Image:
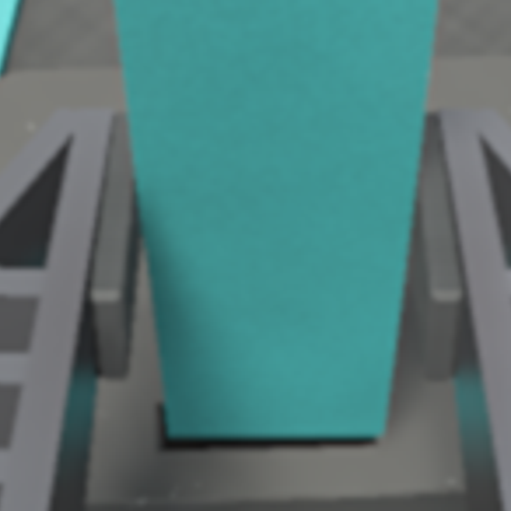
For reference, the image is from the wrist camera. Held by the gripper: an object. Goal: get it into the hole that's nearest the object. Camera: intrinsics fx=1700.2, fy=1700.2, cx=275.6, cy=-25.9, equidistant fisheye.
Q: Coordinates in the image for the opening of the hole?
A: (266, 424)
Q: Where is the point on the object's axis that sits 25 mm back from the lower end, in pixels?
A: (276, 293)
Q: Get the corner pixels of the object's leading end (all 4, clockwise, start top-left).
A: (170, 396), (381, 396), (383, 436), (168, 436)
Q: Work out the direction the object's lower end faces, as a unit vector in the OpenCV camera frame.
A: [0.00, 0.64, 0.77]
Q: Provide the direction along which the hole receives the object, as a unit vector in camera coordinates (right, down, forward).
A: [0.00, 0.64, 0.77]
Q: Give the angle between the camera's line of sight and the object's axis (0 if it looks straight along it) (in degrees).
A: 25
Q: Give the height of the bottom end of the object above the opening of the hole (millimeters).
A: 3.6
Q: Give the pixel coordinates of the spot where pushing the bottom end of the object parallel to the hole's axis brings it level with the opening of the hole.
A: (276, 432)
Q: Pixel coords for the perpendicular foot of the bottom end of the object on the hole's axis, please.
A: (266, 409)
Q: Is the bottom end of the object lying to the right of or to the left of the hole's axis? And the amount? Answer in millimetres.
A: 1.0 mm right
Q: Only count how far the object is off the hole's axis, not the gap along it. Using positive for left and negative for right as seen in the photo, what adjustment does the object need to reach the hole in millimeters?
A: +1.0 mm
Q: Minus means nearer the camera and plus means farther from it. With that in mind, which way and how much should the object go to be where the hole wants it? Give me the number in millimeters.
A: +0.8 mm
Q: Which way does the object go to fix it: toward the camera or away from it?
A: Away from the camera, 0.8 mm.
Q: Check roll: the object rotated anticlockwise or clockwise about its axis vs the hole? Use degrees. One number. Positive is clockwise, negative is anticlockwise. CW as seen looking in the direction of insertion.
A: 2
